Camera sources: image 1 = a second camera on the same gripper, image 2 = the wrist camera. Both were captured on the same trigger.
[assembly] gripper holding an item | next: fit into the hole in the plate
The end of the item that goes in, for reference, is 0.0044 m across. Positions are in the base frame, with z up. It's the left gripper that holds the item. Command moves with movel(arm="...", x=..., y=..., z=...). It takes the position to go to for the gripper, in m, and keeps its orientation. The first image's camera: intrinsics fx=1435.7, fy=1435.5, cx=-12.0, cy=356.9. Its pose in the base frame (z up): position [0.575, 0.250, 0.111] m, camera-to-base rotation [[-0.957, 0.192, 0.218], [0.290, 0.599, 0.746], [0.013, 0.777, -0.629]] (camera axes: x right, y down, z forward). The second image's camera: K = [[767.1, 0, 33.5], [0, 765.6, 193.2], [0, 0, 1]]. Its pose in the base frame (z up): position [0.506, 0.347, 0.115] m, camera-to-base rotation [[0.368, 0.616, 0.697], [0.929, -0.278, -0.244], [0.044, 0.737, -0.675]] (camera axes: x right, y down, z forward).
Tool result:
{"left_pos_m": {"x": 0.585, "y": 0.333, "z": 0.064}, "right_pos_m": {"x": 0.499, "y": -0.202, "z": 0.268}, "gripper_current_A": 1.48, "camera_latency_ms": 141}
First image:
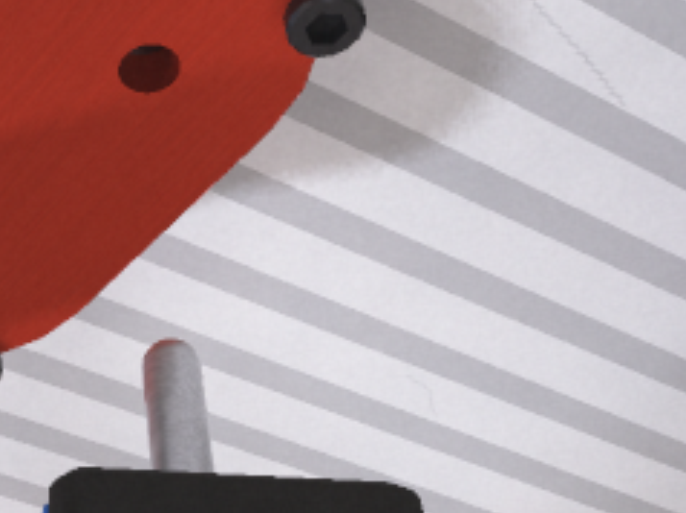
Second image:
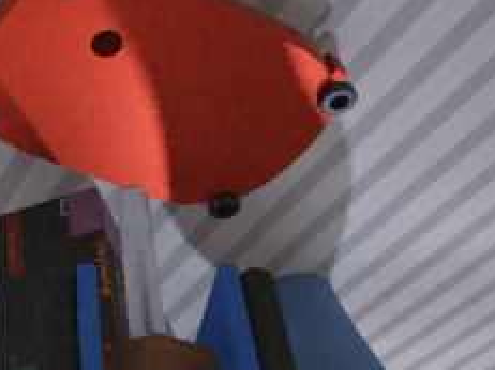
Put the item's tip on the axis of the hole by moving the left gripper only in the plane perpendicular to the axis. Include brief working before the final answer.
Now at {"x": 0.585, "y": 0.333, "z": 0.064}
Move by {"x": -0.001, "y": 0.000, "z": 0.000}
x: 0.585 - 0.001 = 0.584
y: 0.333 + 0.000 = 0.333
z: 0.064 + 0.000 = 0.064
So: movel(arm="left", x=0.584, y=0.333, z=0.064)
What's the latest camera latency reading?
141 ms
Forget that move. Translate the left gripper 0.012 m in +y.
movel(arm="left", x=0.585, y=0.345, z=0.064)
